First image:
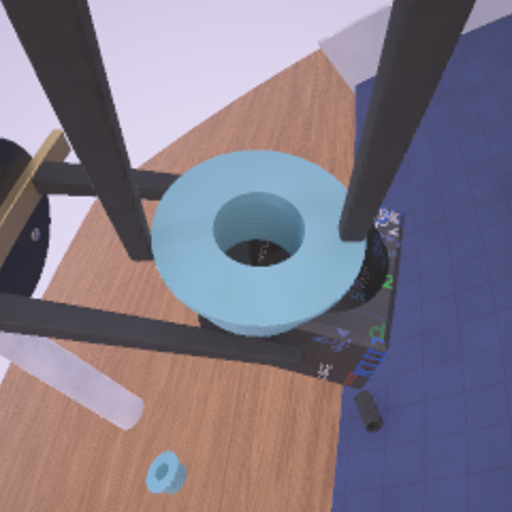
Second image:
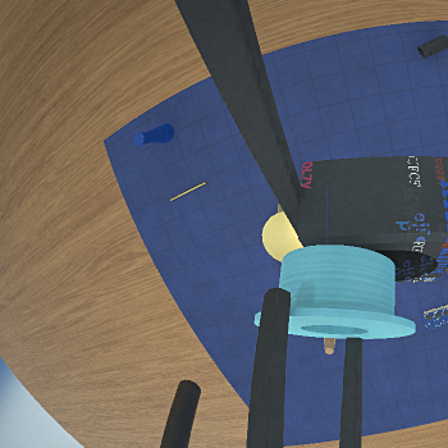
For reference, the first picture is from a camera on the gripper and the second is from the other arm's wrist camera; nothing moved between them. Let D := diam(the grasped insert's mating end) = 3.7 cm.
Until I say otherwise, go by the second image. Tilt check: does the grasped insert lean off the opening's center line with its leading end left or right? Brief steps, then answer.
Leading end at (338, 267)
20 mm back along its center line: (334, 328)
If it were straight, that would be at (339, 328)
The difference has a component of 4.5 px left
At about 3.18 px/mm, that's 4.5 / 3.18 = 1.4 mm
Its tail end leans asin(1.4 / 20) = 4° that way, so its leading end points right
=> right

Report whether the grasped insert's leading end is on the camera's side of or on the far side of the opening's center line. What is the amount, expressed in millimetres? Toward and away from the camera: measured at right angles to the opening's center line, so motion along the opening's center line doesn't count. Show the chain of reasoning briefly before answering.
The second image: leading end at (338, 267), opening at (383, 268)
The first image: leading end at (257, 272), opening at (320, 250)
Let g be the gap along the axis, d the offset away from the second image's camera, and s the offset to the right in the second image
s ≈ -15.7 mm
In the second image it looks -1.4 mm out along the axis: 0.96 g + 0.29 d + 0.02 s = -1.4
In the first image it looks -14.3 mm across the axis (right is positive): 1.0 d - 0.01 s = -14.3
Solving: g = 3.2 mm, d = -14.5 mm
=> camera's side, 14.5 mm

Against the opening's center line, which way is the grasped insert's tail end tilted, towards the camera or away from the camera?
towards

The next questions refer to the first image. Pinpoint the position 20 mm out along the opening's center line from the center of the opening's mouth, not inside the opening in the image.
(334, 204)

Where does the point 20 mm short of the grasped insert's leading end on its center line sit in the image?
(258, 229)

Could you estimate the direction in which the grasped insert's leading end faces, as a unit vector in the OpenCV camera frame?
[-0.01, 0.35, 0.94]

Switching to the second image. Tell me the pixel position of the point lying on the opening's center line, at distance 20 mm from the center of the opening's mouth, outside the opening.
(385, 322)

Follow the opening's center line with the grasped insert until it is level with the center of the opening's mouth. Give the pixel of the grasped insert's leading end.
(338, 257)

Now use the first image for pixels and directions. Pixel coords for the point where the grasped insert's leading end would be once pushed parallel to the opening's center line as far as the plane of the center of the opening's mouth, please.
(256, 279)

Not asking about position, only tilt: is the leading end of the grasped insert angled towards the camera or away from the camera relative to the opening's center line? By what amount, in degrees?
away, 4°

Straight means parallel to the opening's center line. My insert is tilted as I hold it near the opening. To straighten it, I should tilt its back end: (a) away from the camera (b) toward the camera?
a

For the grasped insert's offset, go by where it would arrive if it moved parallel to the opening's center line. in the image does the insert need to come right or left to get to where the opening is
right

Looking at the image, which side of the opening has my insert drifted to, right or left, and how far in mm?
Left, 15.6 mm
